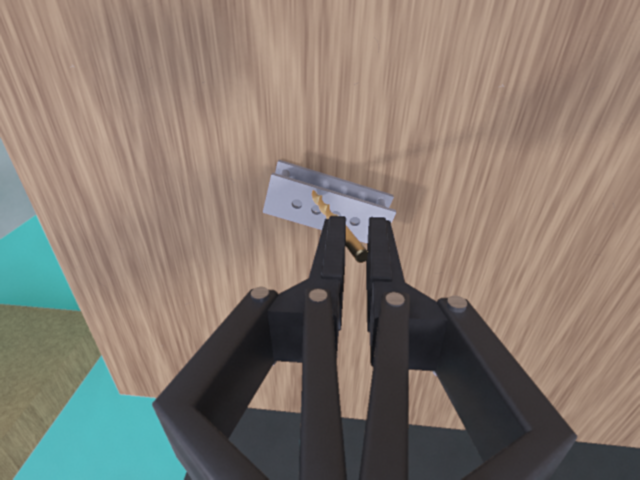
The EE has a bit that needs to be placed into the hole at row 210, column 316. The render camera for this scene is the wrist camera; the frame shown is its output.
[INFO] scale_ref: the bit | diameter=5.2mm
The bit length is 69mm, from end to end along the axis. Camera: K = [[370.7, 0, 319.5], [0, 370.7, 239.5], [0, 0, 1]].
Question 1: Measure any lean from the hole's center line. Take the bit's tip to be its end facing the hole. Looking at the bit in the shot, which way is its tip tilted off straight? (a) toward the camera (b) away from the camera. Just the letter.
b
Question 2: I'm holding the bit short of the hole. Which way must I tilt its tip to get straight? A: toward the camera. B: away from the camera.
A
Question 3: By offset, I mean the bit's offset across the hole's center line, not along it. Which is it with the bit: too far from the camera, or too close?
Too close to the camera, 9.8 mm.
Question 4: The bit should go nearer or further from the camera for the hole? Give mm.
Further, 9.8 mm.
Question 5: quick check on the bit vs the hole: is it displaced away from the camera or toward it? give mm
toward the camera, 9.8 mm
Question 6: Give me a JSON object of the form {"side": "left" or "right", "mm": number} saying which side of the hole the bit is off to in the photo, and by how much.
{"side": "left", "mm": 2.4}
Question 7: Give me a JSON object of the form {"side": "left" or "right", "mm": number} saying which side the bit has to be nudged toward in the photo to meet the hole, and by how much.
{"side": "right", "mm": 2.4}
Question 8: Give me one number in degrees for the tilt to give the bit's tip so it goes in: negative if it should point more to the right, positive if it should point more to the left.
-18°
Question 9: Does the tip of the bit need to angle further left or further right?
Further right
